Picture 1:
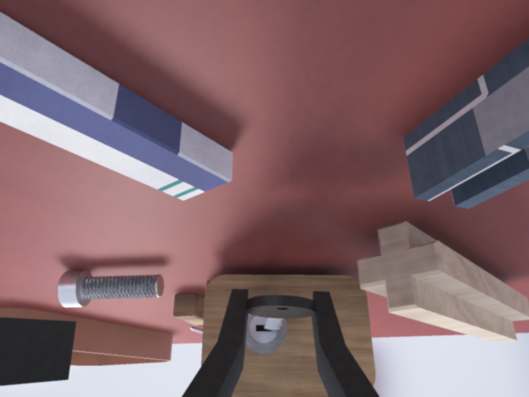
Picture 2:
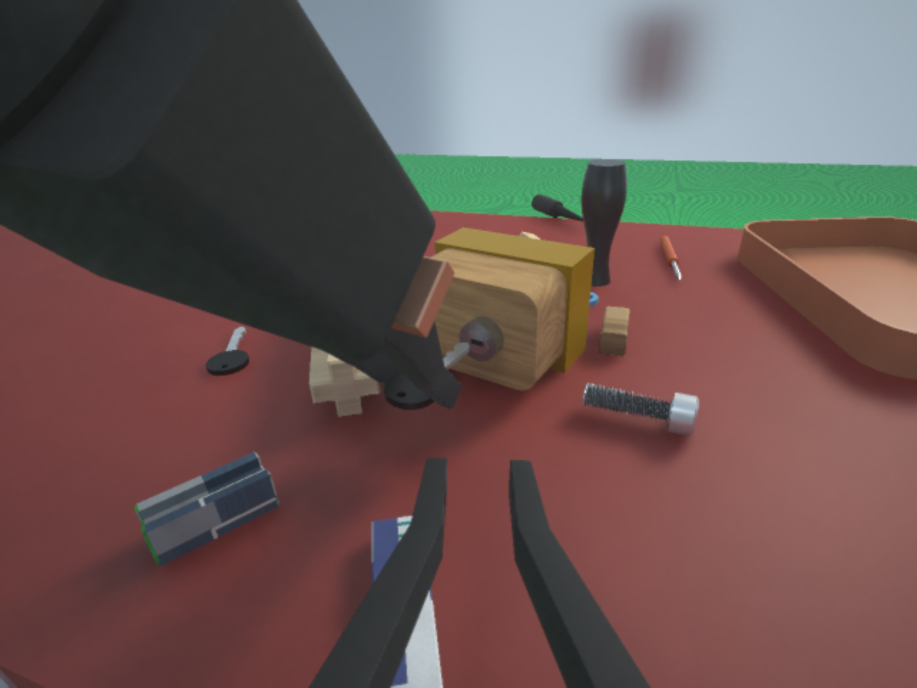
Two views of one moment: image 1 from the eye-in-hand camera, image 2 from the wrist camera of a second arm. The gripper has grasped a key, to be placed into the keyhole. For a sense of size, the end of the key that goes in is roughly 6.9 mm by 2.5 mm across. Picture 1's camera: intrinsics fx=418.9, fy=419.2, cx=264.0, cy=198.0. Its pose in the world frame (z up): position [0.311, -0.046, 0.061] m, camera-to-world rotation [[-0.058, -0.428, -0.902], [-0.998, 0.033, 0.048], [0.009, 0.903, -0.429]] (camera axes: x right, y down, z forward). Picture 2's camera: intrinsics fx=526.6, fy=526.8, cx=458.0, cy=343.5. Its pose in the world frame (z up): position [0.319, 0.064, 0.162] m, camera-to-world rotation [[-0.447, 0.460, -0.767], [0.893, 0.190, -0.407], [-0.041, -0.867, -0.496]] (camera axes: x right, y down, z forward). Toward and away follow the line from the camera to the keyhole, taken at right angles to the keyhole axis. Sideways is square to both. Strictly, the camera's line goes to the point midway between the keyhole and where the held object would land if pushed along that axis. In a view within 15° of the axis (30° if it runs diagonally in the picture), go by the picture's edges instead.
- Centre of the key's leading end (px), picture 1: (271, 326)
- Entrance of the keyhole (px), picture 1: (263, 328)
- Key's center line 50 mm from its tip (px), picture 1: (282, 304)
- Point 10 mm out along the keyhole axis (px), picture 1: (265, 324)
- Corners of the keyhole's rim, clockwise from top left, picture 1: (255, 324), (271, 324), (272, 331), (255, 331)
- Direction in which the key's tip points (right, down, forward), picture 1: [-0.06, 0.43, 0.90]
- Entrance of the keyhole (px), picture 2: (477, 342)
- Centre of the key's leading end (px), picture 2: (466, 344)
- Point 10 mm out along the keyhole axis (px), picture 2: (466, 351)
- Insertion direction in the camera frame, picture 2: [0.55, -0.44, 0.72]
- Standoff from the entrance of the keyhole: 4.6 mm
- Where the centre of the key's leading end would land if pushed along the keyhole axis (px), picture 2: (471, 340)
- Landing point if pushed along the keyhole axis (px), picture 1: (270, 328)
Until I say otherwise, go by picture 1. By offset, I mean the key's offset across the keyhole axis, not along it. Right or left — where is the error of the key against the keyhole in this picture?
Right
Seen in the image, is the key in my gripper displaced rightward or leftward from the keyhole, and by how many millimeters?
Rightward, 3.2 mm
